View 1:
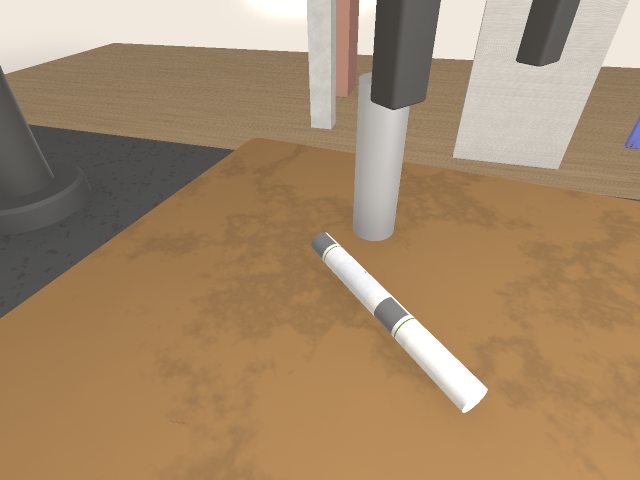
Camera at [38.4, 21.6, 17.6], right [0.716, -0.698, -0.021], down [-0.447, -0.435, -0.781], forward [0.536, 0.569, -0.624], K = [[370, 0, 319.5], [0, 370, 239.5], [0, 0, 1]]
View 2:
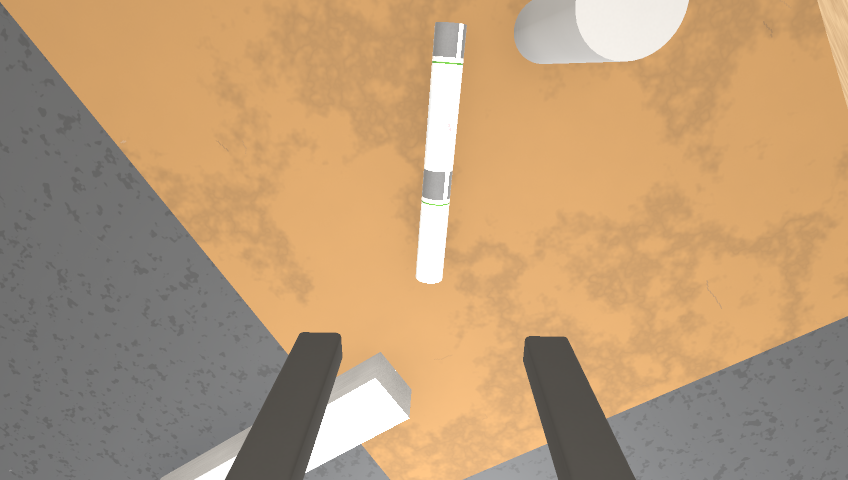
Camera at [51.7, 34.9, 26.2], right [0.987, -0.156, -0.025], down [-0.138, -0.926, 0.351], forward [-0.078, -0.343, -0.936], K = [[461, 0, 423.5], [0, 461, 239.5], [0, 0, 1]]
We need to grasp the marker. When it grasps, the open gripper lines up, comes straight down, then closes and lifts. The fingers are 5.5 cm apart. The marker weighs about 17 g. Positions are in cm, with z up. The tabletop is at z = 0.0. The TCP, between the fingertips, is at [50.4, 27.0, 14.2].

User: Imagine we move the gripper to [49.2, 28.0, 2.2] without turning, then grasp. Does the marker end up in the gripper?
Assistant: No

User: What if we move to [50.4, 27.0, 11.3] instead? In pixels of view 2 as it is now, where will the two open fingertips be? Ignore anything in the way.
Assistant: [356, 300] and [507, 302]

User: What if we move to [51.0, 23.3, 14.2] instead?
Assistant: [381, 438] and [548, 442]

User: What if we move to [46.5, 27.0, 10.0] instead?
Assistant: [265, 297] and [404, 300]

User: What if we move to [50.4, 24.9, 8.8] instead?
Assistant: [376, 317] and [505, 319]
